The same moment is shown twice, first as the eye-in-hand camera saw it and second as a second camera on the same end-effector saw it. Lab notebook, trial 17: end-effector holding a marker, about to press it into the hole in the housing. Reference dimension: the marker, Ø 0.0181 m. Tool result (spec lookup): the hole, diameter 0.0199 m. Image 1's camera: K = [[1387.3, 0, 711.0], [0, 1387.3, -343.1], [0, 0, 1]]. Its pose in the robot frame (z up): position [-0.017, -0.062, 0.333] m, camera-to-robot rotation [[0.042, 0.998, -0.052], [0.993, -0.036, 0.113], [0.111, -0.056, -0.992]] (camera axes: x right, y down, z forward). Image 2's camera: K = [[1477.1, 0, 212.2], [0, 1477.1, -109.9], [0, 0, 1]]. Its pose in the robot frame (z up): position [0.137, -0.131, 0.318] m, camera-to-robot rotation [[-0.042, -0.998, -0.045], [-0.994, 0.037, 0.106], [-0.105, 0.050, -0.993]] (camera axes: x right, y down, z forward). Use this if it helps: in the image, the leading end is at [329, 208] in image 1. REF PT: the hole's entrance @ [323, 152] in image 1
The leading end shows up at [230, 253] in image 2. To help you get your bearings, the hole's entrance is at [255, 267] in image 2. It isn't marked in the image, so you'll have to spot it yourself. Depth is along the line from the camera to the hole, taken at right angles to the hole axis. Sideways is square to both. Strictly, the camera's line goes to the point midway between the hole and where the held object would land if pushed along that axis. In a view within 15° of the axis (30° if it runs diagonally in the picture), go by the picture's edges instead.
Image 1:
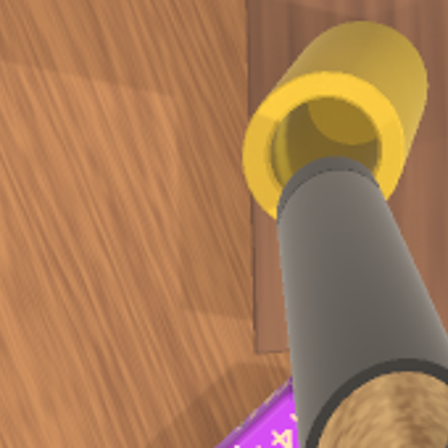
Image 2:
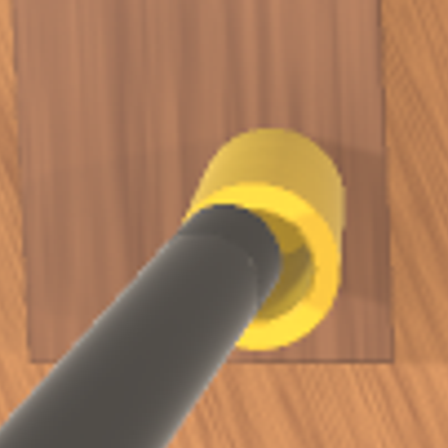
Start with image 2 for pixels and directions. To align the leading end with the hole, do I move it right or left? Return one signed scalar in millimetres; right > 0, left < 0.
+4.6
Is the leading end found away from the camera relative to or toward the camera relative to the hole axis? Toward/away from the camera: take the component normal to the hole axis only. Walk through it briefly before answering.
Image 2: leading end at [230, 253], hole at [255, 267]
Image 1: leading end at [329, 208], hole at [323, 152]
Let g be the gap along the axis, d the offset away from image 2's camera, and s the offset to the right in image 2
s ≈ -4.6 mm
In image 2 it looks -1.2 mm out along the axis: 0.3 g + 0.95 d + 0.03 s = -1.2
In image 1 it looks 7.6 mm out along the axis: 0.31 g - 0.92 d + 0.22 s = 7.6
Solving: g = 12.6 mm, d = -5.1 mm
Answer: Toward
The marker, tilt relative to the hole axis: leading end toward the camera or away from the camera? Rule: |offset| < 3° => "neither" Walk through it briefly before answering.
Leading end at [230, 253]
50 mm back along its center line: [120, 394]
If it were straight, that would be at [196, 363]
The difference has a component of 56.2 px away from the camera
At about 7.25 px/mm, that's 56.2 / 7.25 = 7.8 mm
Its tail end leans asin(7.8 / 50) = 9° that way, so its leading end points toward the camera
Answer: Toward
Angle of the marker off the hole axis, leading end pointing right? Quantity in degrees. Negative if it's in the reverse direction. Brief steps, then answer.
Leading end at [230, 253]
50 mm back along its center line: [120, 394]
If it were straight, that would be at [196, 363]
The difference has a component of 65.0 px left
At about 7.46 px/mm, that's 65.0 / 7.46 = 8.7 mm
Its tail end leans asin(8.7 / 50) = 10° that way, so its leading end points right
Answer: +10
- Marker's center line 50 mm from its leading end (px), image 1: [349, 283]
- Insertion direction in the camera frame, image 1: [-0.11, 0.06, 0.99]
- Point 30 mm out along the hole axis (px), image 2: [240, 326]
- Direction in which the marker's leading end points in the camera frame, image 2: [0.31, -0.15, 0.94]
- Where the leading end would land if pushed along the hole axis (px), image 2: [237, 232]
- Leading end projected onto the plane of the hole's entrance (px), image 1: [340, 185]
